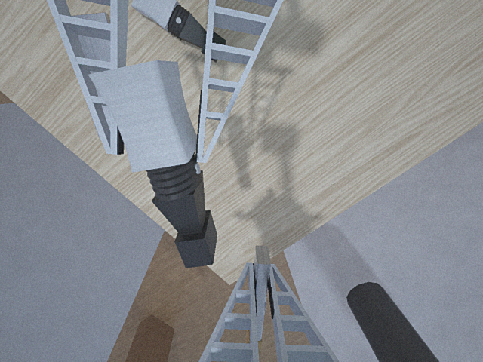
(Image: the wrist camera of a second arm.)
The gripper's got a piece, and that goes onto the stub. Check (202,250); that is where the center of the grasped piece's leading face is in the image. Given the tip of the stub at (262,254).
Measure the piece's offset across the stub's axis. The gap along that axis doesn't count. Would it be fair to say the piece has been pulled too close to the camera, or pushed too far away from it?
pulled

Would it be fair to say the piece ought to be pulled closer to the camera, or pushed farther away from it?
pushed

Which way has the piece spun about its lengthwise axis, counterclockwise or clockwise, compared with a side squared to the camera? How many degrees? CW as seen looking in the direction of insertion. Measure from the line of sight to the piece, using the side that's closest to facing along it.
22° clockwise

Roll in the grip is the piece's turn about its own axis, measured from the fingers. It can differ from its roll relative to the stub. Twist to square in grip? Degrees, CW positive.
-7°

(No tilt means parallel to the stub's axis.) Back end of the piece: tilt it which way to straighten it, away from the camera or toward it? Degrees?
Away from the camera, 7°

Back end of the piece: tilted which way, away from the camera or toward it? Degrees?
Toward the camera, 7°

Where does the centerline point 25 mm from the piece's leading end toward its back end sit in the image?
(189,211)

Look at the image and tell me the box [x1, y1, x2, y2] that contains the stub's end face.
[255, 245, 271, 264]

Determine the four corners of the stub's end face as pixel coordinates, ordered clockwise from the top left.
(255,245), (267,245), (271,264), (256,263)

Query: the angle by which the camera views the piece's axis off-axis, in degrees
49

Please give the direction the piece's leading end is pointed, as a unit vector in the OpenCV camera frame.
[0.18, 0.87, 0.45]

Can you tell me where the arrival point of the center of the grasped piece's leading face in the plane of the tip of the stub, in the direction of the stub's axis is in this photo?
(202,254)
